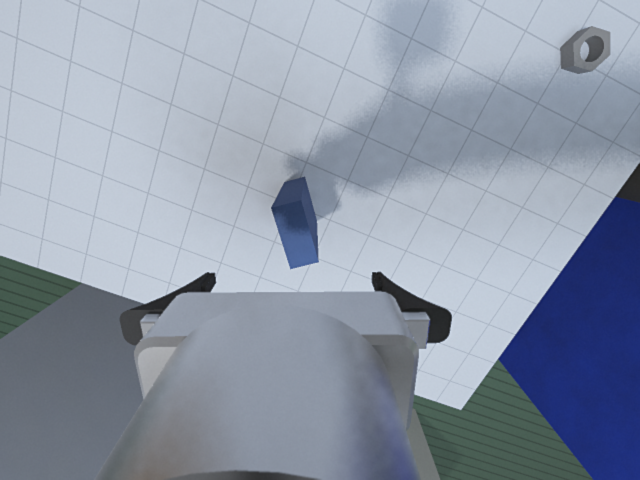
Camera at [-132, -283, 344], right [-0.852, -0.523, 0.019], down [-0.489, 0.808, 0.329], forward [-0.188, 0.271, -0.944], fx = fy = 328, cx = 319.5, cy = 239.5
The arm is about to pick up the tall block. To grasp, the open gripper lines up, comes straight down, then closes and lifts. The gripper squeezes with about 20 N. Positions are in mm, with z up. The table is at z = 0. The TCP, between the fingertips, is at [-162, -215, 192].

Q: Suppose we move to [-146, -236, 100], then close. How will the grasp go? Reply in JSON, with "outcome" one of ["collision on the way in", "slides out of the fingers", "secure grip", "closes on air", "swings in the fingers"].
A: {"outcome": "slides out of the fingers"}

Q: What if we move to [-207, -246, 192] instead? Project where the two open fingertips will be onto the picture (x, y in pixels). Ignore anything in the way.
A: [324, 272] and [478, 271]

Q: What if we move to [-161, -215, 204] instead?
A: [206, 287] and [374, 287]
